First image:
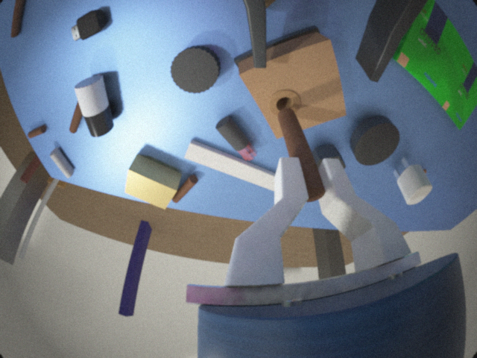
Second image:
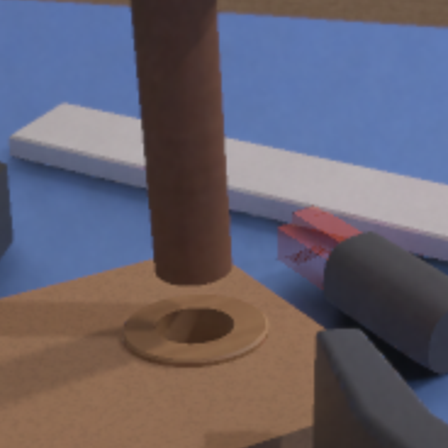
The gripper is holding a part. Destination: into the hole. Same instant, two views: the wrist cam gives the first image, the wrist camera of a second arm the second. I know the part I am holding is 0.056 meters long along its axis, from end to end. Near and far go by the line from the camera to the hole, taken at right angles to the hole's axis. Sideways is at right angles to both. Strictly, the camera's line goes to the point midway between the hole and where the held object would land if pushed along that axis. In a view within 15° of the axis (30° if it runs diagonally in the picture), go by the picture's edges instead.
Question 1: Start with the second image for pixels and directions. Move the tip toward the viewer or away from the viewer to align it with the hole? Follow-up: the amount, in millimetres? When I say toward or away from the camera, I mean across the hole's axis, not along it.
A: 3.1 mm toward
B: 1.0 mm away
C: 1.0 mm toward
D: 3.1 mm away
A
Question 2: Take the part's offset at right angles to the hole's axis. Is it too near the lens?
No
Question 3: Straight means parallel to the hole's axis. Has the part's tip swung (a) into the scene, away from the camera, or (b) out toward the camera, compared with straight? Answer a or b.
a
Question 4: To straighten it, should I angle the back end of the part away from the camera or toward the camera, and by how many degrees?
Away from the camera, 3 degrees
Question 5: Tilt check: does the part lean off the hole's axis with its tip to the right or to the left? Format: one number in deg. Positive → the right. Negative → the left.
1
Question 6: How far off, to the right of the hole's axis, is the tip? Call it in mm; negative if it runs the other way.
0.3
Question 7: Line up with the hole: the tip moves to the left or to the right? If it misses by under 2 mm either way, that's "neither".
neither
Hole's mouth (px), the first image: [285, 104]
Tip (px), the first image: [286, 115]
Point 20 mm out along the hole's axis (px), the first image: [291, 124]
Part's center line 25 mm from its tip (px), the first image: [296, 142]
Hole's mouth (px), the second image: [194, 325]
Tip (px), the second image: [193, 267]
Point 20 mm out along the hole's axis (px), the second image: [186, 193]
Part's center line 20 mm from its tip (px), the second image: [183, 135]
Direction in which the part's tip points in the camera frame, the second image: [0.09, 0.87, 0.49]
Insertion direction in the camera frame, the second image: [0.07, 0.89, 0.44]
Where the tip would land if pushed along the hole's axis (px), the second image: [196, 315]
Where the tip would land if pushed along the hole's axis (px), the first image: [284, 108]
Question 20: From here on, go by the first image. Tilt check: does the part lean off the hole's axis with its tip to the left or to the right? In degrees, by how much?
2° left
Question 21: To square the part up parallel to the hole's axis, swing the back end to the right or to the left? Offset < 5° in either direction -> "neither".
neither
